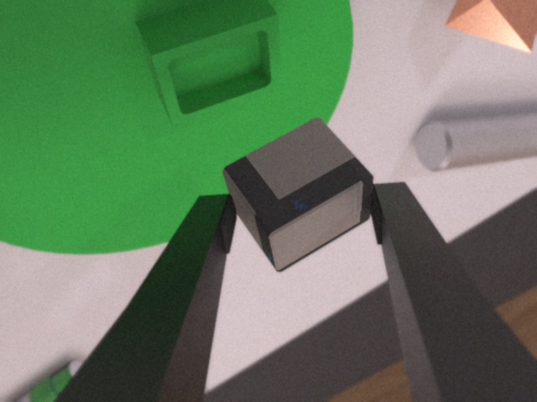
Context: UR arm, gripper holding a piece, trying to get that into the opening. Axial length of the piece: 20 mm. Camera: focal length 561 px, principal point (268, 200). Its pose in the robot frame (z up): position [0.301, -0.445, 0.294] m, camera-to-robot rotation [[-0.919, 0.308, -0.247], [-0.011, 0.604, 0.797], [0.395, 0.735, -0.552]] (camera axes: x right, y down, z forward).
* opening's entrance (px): (222, 74)
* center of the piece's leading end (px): (274, 164)
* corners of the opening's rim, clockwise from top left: (166, 61), (267, 28), (271, 84), (181, 116)
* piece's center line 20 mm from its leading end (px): (324, 226)
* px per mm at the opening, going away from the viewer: 2.9
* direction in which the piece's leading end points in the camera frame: [-0.51, -0.69, 0.52]
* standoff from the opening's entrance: 34 mm
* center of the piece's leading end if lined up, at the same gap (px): (274, 164)
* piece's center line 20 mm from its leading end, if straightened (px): (313, 231)
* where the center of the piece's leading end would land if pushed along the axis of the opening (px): (222, 73)
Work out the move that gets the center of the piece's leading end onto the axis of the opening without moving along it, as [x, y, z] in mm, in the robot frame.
[0.0, 0.2, 0.0]
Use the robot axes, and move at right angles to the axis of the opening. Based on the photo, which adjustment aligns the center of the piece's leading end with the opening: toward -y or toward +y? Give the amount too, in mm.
0 mm
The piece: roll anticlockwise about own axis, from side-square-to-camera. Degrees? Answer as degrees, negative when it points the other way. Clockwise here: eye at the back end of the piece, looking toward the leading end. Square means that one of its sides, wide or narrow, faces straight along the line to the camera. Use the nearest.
-17
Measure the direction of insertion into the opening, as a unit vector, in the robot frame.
[0.00, 0.00, -1.00]
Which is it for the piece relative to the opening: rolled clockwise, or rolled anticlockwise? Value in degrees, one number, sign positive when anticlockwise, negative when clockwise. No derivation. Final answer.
3
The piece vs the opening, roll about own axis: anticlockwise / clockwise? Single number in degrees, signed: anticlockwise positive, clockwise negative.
3
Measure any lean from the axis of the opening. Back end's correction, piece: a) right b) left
b
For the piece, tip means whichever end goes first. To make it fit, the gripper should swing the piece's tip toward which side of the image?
Right
